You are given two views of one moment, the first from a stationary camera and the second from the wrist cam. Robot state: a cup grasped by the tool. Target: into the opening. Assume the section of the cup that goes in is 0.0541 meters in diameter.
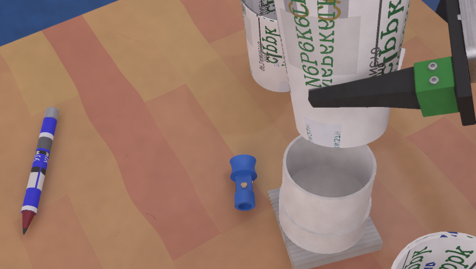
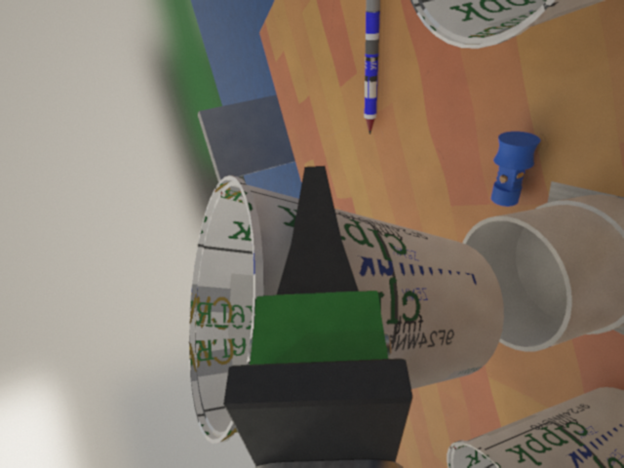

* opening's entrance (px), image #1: (329, 162)
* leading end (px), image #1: (340, 122)
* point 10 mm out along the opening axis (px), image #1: (330, 152)
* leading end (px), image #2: (445, 306)
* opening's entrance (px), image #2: (506, 283)
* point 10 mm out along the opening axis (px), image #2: (489, 287)
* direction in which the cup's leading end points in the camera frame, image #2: [0.89, 0.10, 0.44]
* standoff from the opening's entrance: 37 mm
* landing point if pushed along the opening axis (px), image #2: (513, 288)
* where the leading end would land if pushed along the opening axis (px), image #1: (335, 161)
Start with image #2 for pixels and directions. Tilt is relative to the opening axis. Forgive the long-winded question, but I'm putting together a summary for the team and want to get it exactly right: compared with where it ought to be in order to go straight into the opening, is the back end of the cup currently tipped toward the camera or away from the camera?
Toward
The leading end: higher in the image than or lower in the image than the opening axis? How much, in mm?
3 mm lower
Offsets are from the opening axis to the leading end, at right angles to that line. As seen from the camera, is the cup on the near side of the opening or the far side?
near
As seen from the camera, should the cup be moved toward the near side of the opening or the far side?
far
